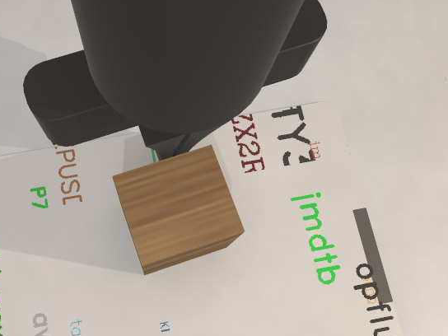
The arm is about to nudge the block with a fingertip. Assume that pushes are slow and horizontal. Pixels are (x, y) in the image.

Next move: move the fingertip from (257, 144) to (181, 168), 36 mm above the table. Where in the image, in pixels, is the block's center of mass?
(175, 215)

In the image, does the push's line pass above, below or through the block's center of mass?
Above it

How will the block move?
It slides, and turns counterclockwise by about 20° (seen from above).
